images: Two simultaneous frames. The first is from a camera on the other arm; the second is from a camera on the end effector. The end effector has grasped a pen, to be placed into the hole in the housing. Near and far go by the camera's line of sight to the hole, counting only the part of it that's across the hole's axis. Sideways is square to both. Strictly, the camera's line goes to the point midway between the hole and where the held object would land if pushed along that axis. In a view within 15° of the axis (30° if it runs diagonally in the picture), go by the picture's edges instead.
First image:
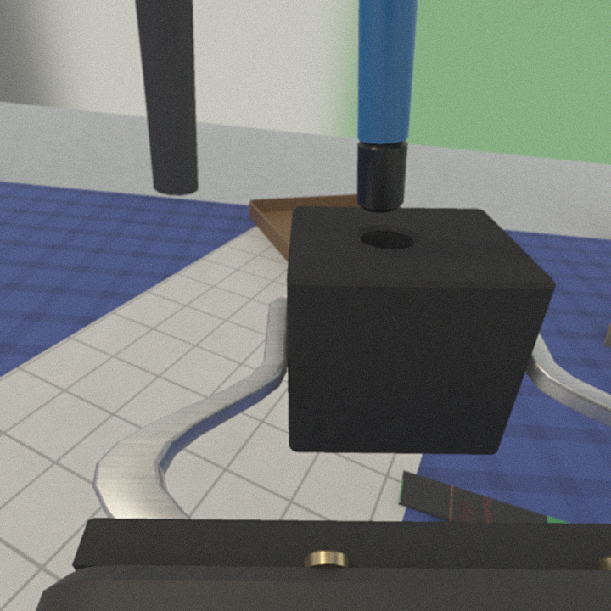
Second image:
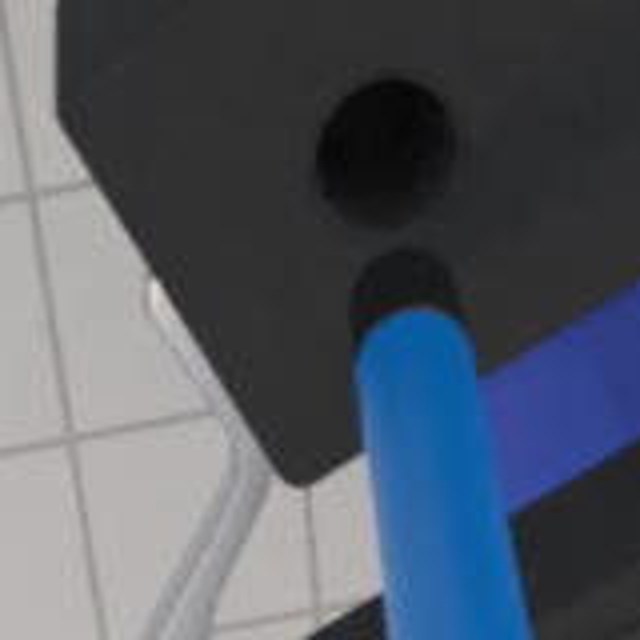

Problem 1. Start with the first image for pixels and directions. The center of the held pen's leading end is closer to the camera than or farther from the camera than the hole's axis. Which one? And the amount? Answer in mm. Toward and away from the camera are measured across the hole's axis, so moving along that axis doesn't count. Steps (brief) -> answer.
The first image: leading end at x=379, y=206, hole at x=387, y=236
The second image: leading end at x=402, y=297, hole at x=387, y=160
Let g be the gap along the axis, d the offset away from the first image's camera, and s the offset to the right in the first image
s ≈ -2.1 mm
In the first image it looks 5.3 mm out along the axis: 0.93 g + 0.38 d = 5.3
In the second image it looks 9.3 mm out along the axis: 0.31 g - 0.95 d + 0.04 s = 9.3
Solving: g = 8.6 mm, d = -7.1 mm
=> closer, 7.1 mm
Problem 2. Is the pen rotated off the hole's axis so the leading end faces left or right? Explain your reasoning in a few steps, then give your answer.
Leading end at x=379, y=206
30 mm back along its center line: x=387, y=7
If it were straight, that would be at x=400, y=7
The difference has a component of 12.5 px left
At about 6.96 px/mm, that's 12.5 / 6.96 = 1.8 mm
Its back end leans asin(1.8 / 30) = 3° that way, so its leading end points right
=> right
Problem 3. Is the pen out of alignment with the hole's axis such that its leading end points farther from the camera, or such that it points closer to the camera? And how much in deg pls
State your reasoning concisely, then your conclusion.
If it were straight, the pen would be seen about 71° from end-on
It's seen about 69° from end-on
Its back end leans 71 - 69 = 2° closer to the camera, so its leading end points farther from the camera
=> farther, 2°
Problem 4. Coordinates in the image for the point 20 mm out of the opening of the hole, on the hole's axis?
x=399, y=133
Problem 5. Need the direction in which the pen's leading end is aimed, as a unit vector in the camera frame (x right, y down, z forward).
[0.06, 0.83, 0.55]
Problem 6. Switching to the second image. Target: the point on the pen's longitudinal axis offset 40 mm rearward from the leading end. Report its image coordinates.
x=447, y=566
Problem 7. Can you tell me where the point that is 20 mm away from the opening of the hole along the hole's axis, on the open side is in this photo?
x=418, y=249
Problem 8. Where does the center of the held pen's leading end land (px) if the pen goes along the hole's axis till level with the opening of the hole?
x=389, y=258
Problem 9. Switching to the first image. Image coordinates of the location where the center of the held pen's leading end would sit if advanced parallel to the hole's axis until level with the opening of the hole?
x=375, y=249
